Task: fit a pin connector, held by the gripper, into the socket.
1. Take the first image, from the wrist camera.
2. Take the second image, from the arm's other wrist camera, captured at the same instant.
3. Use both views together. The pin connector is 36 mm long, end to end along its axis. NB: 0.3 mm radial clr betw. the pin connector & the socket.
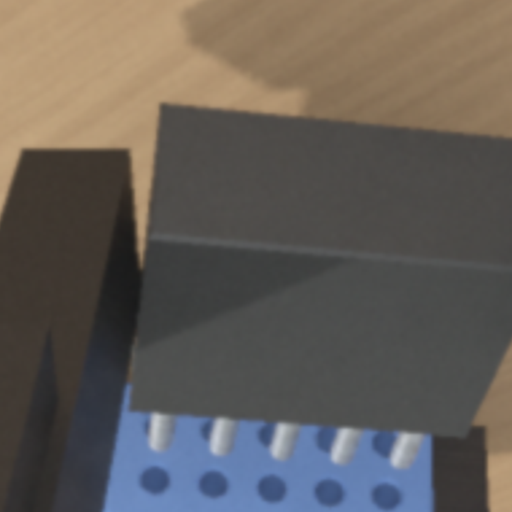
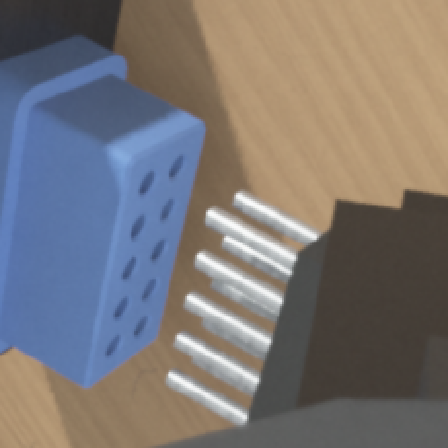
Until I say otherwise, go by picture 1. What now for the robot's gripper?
It's lined up and straight, so guide it straight in.

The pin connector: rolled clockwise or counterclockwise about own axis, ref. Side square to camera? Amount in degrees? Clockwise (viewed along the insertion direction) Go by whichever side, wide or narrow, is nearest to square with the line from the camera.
Counterclockwise, 13 deg

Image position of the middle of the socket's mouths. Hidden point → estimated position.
(273, 459)

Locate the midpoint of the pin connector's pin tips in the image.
(283, 422)

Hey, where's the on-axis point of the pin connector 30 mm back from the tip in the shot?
(337, 231)

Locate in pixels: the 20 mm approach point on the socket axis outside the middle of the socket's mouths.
(303, 350)

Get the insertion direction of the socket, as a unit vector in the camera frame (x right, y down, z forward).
[-0.16, 0.57, 0.81]

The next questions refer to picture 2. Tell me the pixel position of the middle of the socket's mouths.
(146, 259)

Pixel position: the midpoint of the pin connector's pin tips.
(203, 290)

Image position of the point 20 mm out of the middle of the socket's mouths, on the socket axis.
(311, 350)

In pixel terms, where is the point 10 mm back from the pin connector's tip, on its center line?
(286, 335)

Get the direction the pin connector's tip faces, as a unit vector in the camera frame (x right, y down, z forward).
[-0.87, -0.47, 0.15]

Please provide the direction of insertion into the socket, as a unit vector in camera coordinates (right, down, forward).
[-0.87, -0.47, 0.15]

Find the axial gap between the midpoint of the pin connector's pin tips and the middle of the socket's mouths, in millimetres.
7 mm

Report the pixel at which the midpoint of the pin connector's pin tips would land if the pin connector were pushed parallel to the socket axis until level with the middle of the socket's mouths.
(147, 258)

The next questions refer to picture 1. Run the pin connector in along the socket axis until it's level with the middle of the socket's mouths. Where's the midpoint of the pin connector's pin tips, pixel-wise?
(273, 457)
